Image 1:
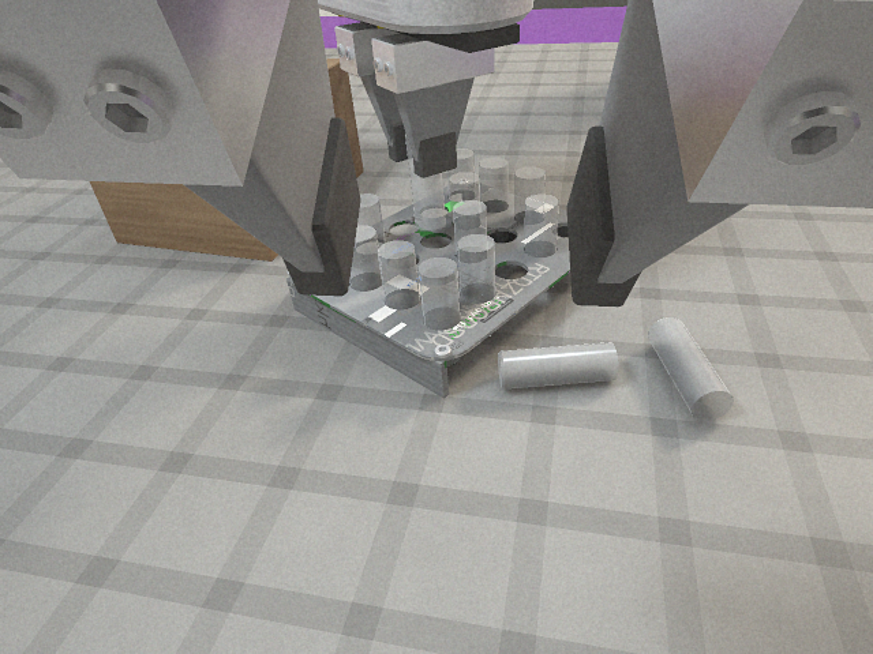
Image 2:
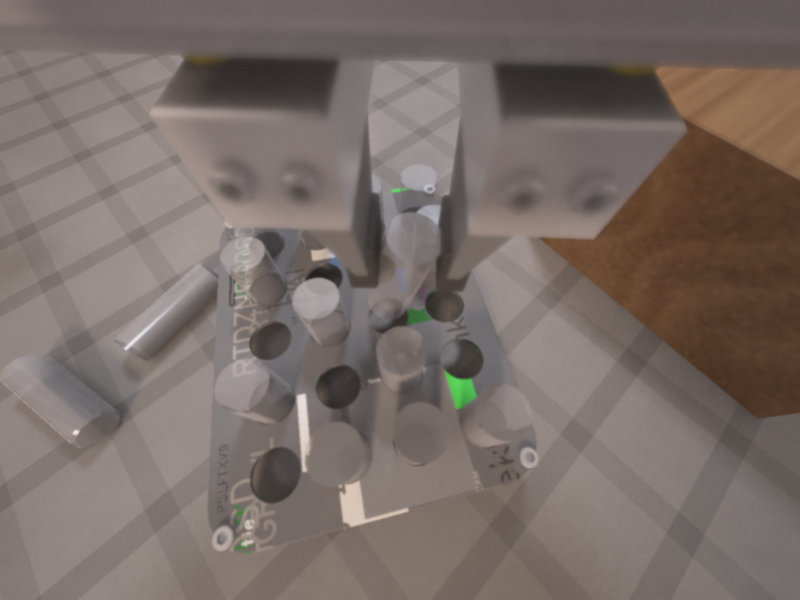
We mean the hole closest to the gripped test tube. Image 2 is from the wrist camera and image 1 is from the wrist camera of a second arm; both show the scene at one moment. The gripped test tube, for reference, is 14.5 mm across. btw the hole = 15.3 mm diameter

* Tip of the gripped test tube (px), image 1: (431, 227)
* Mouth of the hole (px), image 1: (436, 240)
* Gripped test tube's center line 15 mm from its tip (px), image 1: (427, 196)
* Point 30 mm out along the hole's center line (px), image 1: (431, 181)
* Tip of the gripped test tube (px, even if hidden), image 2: (387, 301)
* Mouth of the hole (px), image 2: (388, 315)
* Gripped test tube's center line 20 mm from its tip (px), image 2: (397, 278)
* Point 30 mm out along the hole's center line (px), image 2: (385, 273)
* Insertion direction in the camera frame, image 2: [0.00, 0.47, 0.88]
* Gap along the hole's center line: 8 mm
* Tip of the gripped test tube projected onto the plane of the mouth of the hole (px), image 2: (388, 310)
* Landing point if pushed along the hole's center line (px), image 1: (432, 242)
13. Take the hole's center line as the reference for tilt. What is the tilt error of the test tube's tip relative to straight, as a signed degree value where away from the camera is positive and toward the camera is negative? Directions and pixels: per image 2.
+7°
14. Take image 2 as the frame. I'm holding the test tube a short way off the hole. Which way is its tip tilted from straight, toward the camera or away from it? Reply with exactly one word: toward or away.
away
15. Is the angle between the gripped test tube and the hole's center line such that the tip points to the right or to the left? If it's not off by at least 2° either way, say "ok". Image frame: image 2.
Left
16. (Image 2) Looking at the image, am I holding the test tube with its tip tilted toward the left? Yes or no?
Yes
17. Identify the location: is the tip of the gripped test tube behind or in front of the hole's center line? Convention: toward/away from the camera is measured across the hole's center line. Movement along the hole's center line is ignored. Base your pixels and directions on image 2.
Behind
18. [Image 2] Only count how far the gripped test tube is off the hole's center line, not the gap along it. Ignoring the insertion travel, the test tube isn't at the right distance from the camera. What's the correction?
Bring it closer to the camera.
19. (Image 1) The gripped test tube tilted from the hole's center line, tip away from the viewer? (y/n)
No
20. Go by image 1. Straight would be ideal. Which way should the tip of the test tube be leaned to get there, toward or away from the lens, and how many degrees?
Away from the lens, 12°
